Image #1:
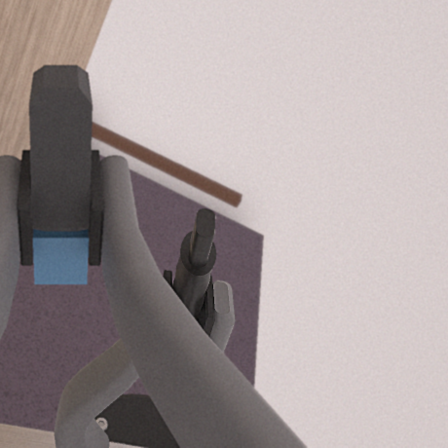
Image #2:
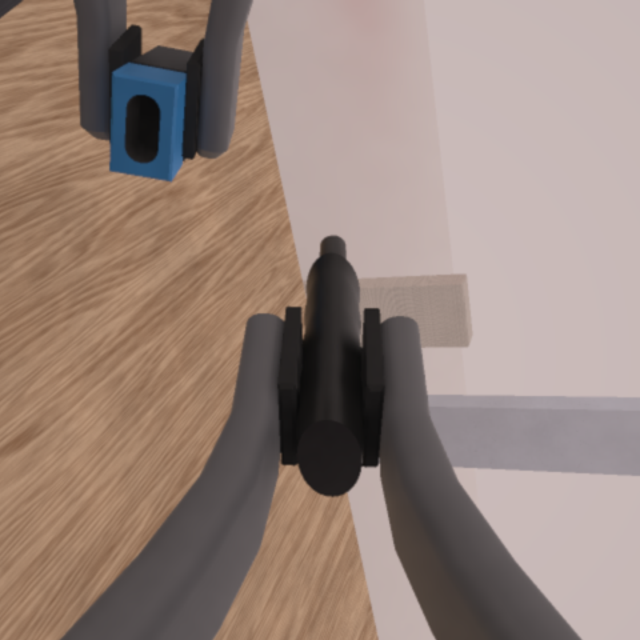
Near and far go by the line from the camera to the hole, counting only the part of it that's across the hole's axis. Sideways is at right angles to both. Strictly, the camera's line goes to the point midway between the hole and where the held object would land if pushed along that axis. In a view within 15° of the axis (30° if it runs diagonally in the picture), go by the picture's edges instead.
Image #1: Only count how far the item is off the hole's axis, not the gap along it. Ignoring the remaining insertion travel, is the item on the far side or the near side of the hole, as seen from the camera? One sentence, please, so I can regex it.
It is on the far side.
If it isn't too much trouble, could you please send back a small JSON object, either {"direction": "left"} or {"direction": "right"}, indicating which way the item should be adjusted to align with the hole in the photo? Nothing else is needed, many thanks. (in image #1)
{"direction": "left"}
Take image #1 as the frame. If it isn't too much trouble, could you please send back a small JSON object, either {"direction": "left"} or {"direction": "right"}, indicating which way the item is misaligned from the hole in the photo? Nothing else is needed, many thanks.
{"direction": "right"}
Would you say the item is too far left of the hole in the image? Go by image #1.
No
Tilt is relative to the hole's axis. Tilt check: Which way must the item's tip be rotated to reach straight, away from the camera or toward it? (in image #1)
The tip must be rotated 10° away from the camera.
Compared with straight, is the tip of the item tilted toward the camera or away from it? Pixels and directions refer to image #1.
The tip is tilted 10° toward the camera.
